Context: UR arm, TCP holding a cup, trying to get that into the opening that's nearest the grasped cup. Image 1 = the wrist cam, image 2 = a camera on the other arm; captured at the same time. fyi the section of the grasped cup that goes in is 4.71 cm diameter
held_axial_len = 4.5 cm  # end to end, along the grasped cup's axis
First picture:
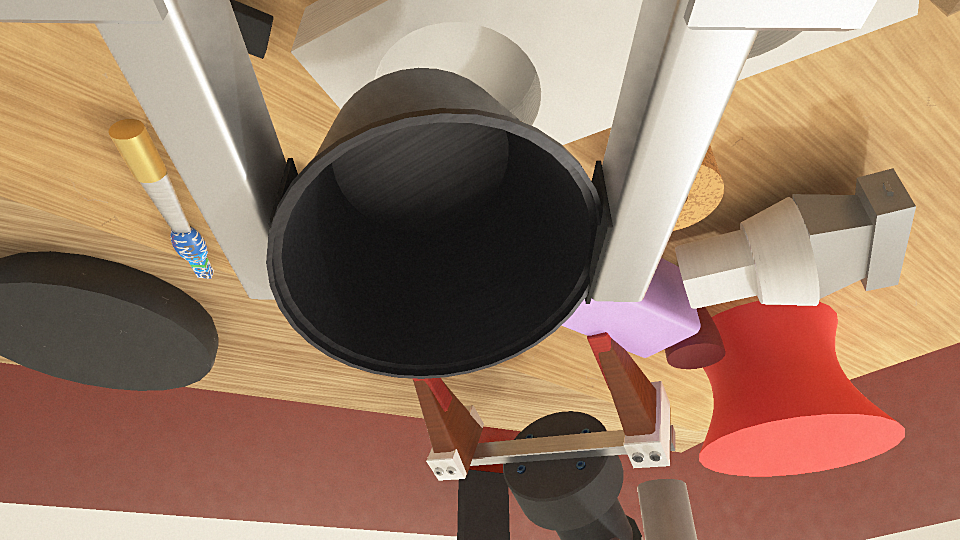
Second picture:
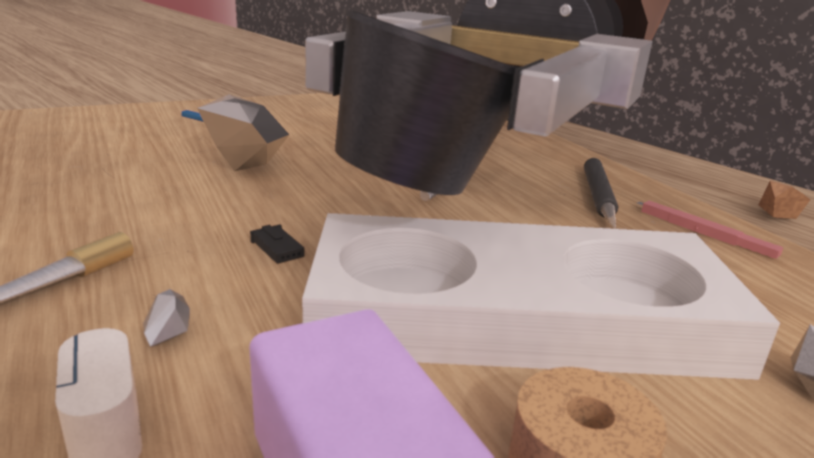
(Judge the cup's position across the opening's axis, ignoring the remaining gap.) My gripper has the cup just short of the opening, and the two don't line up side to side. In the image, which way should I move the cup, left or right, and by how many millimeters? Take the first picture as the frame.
Right, 8.7 mm
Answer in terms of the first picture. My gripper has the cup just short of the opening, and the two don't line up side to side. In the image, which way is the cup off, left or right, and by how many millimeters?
Left, 8.7 mm
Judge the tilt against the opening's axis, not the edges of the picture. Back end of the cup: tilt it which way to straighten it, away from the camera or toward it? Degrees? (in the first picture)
Away from the camera, 14°
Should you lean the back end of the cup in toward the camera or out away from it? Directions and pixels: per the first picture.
away
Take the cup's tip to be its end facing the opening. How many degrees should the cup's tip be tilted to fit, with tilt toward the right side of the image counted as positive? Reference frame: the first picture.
9°
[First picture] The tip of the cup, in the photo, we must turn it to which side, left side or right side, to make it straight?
right
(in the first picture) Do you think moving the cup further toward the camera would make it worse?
Yes
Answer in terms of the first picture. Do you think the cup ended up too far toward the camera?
Yes
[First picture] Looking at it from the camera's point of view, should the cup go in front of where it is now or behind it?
behind
